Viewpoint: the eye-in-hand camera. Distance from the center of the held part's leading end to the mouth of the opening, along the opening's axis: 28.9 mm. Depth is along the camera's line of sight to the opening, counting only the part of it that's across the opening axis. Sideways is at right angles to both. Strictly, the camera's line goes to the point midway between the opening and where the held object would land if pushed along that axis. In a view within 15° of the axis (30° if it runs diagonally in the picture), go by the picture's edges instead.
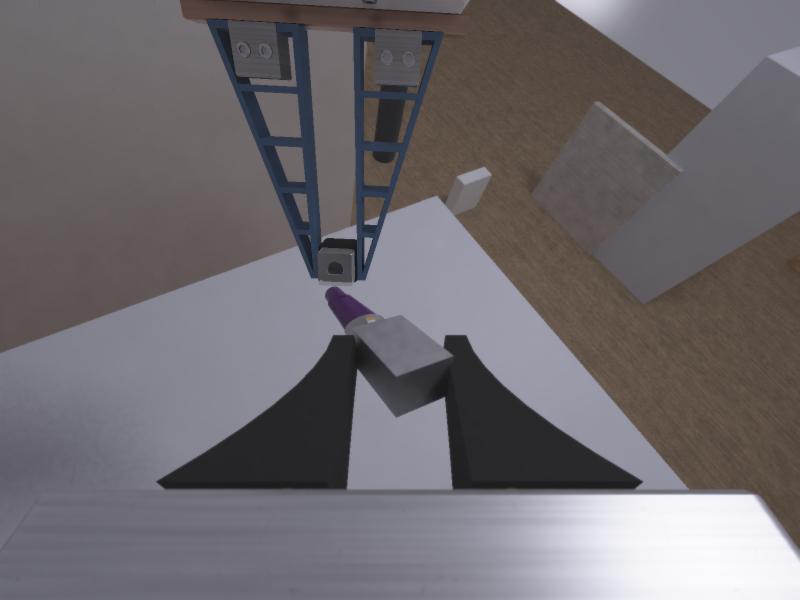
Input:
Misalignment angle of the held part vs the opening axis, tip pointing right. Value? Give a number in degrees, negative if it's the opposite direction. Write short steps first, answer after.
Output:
Tip at [333, 294]
50 mm back along its center line: [394, 355]
If it were straight, that would be at [300, 364]
The difference has a component of 80.6 px right
At about 3.53 px/mm, that's 80.6 / 3.53 = 22.8 mm
Its back end leans asin(22.8 / 50) = 27° that way, so its tip points left
Final answer: -27

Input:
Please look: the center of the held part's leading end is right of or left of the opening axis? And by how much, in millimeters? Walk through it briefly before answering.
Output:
Tip at [333, 294], opening at [335, 269]
Gap along the axis ≈ 28.9 mm
Pushed straight in, it lands at [344, 271]
Its miss has a component of 8.8 px right
Scale that way ≈ 2.11 px/mm
Offset = 8.8 / 2.11 = 4.2 mm
Final answer: right, 4.2 mm
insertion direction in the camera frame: [0.00, -0.39, 0.92]
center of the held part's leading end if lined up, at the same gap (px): [322, 292]
